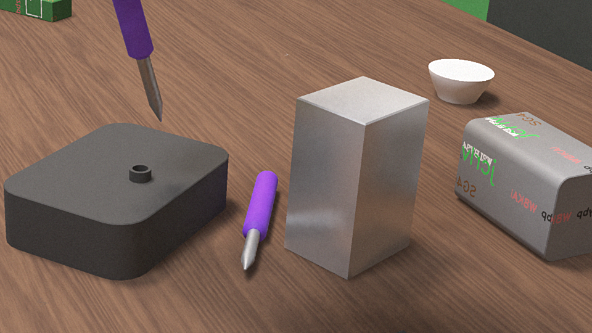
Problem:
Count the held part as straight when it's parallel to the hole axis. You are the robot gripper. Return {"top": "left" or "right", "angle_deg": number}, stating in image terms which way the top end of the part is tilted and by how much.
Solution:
{"top": "left", "angle_deg": 15}

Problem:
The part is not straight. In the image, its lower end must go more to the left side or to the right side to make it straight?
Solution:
left

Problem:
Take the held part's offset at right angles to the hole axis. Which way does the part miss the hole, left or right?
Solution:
right

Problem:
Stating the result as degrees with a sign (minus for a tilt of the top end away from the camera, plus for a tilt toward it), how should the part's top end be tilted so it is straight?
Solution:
-5°

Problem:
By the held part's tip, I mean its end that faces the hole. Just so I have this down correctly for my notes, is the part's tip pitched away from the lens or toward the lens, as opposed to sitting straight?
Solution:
Away

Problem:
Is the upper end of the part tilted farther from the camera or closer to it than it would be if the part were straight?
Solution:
closer
